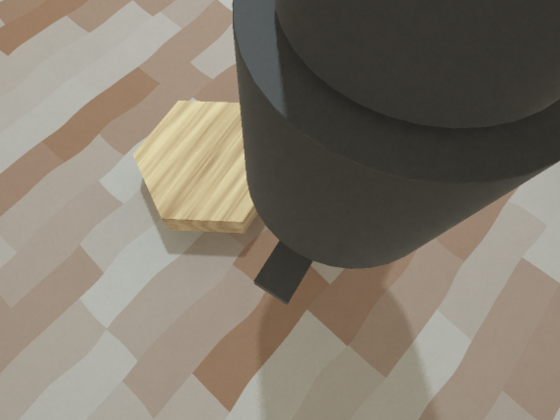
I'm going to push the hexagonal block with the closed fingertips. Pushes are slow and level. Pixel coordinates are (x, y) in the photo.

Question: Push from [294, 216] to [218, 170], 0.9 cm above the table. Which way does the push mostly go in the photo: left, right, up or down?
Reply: left

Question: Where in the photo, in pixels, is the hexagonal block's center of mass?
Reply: [210, 165]

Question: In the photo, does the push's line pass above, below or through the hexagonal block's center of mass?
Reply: Through it

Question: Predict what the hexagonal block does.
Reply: It slides along with almost no turn.
